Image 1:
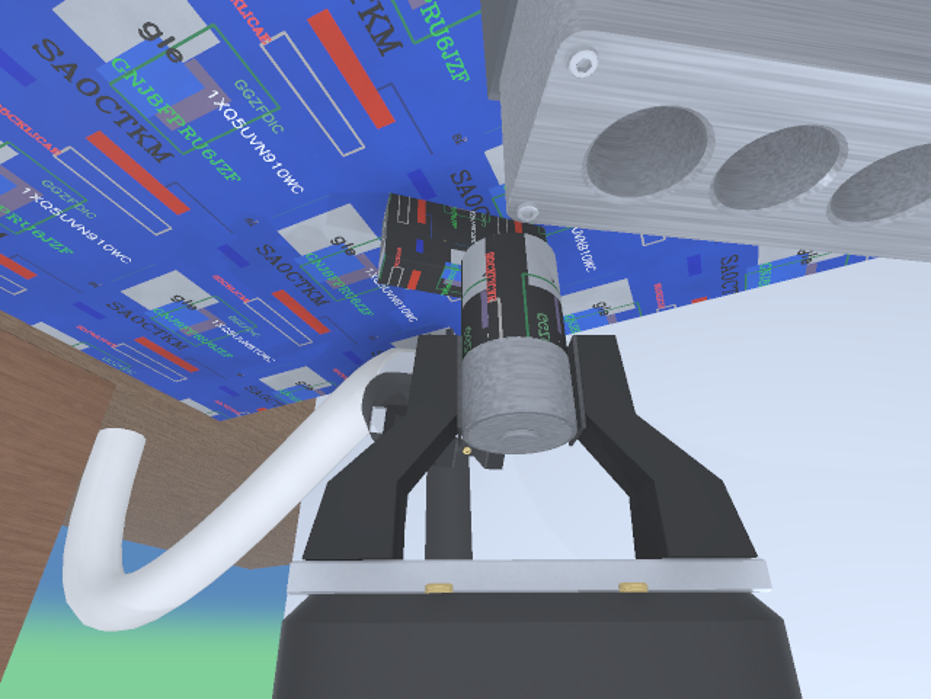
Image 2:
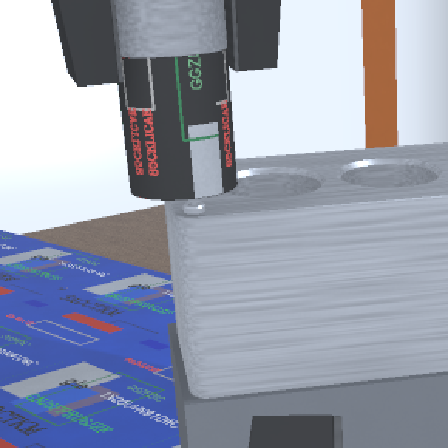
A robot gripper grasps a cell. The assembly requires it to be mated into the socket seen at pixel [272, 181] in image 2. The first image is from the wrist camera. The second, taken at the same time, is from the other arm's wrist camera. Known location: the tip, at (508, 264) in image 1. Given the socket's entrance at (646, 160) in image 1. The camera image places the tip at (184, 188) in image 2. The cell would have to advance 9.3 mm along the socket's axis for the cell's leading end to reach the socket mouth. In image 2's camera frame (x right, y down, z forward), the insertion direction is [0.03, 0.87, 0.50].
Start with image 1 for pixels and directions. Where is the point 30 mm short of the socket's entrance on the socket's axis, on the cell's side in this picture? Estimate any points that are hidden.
(669, 264)
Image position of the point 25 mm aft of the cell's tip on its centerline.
(513, 341)
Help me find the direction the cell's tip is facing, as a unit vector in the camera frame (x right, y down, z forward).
[-0.01, -0.86, 0.51]
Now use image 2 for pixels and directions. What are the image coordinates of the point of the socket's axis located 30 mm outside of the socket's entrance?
(266, 69)
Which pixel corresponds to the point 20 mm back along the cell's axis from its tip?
(176, 103)
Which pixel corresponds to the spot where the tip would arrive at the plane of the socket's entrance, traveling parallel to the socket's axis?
(187, 226)
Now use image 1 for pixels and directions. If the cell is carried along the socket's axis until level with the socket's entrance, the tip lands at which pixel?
(506, 237)
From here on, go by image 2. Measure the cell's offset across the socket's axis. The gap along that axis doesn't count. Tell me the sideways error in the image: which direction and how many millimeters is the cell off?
Left, 22.7 mm
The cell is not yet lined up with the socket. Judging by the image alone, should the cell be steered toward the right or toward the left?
Toward the right
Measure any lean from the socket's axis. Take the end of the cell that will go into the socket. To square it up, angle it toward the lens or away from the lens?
Away from the lens
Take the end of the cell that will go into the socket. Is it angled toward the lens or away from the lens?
Toward the lens
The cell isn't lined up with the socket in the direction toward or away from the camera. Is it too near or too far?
Too near
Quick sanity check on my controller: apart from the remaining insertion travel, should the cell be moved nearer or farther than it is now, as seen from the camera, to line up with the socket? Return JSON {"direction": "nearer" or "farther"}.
{"direction": "farther"}
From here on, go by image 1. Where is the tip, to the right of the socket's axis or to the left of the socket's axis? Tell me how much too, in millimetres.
37.2 mm left
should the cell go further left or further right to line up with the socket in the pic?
further right
